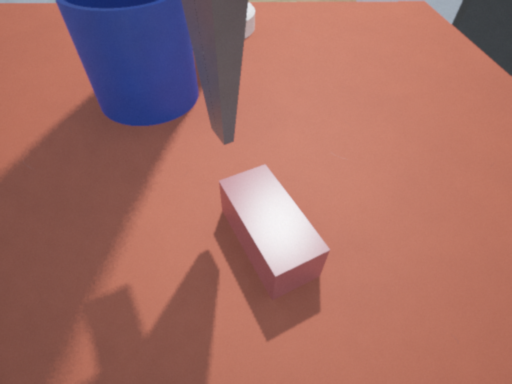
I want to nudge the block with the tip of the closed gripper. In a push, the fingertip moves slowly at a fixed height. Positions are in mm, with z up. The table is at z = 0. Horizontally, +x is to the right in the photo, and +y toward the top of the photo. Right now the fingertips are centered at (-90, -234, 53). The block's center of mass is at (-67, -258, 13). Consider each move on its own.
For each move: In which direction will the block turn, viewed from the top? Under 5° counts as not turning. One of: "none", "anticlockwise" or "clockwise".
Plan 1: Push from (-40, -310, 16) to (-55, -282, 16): none
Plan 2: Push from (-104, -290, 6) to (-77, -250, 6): clockwise
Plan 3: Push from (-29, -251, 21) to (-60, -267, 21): clockwise
